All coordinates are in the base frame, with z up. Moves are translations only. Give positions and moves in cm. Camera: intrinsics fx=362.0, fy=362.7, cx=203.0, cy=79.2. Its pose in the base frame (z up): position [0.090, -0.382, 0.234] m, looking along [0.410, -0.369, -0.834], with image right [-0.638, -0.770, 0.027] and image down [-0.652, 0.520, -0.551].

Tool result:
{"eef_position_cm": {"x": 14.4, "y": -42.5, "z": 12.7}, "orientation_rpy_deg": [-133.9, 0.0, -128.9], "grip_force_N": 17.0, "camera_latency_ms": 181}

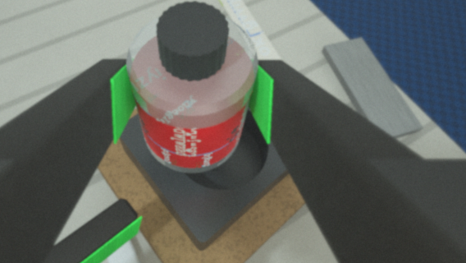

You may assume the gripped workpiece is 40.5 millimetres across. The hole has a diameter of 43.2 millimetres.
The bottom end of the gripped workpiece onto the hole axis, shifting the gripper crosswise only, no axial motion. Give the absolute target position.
{"x": 13.5, "y": -43.4, "z": 12.7}
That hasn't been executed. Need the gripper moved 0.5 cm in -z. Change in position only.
{"x": 0.0, "y": 0.0, "z": -0.5}
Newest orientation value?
[-133.9, 0.0, -128.9]
